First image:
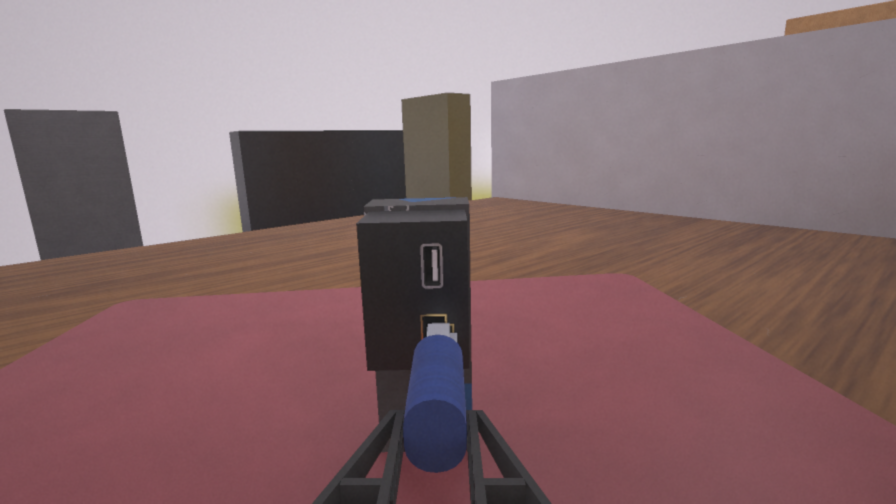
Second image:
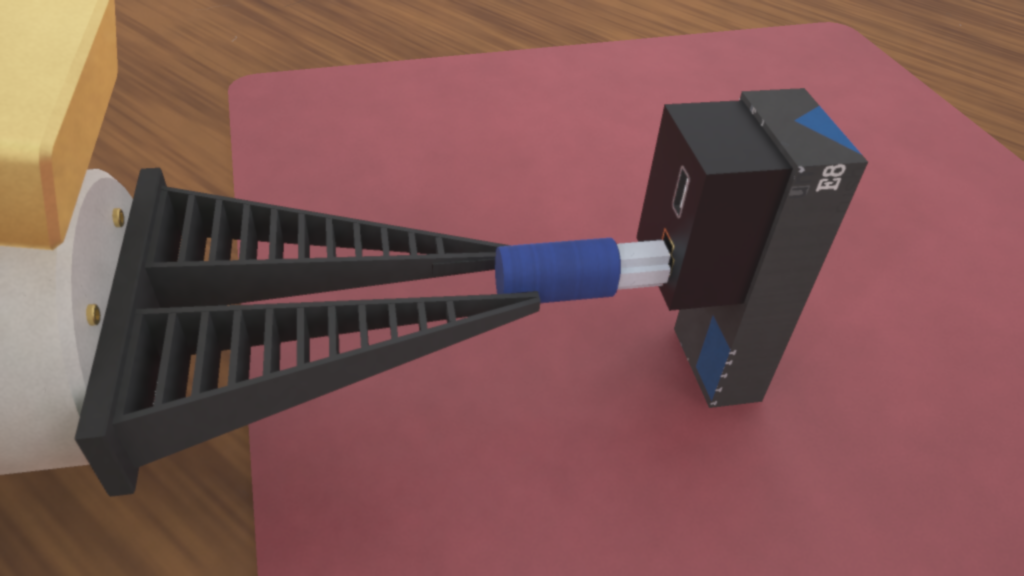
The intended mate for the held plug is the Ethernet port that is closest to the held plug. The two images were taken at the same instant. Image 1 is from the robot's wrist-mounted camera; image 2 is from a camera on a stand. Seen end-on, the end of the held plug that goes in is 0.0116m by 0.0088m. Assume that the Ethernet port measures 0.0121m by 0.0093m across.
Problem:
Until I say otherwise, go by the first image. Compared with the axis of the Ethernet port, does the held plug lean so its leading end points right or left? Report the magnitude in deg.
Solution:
0°
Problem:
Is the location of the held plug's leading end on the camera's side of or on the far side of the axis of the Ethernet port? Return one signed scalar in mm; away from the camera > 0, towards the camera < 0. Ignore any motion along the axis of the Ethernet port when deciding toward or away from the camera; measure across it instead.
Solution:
1.8
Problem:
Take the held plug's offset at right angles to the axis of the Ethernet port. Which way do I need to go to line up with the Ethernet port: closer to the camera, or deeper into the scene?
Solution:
Closer to the camera.
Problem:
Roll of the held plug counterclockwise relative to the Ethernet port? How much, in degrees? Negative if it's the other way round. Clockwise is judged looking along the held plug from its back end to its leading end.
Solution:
0
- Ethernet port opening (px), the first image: (434, 334)
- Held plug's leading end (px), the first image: (439, 340)
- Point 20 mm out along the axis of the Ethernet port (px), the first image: (432, 364)
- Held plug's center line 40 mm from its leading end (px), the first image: (436, 415)
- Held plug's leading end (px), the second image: (663, 263)
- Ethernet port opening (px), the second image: (665, 254)
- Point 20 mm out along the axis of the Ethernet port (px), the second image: (597, 259)
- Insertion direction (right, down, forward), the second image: [0.98, -0.09, 0.16]
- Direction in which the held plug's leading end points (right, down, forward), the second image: [0.98, -0.09, 0.17]
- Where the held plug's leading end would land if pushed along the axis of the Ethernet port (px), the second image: (665, 262)
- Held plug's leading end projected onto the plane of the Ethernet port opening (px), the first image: (439, 339)
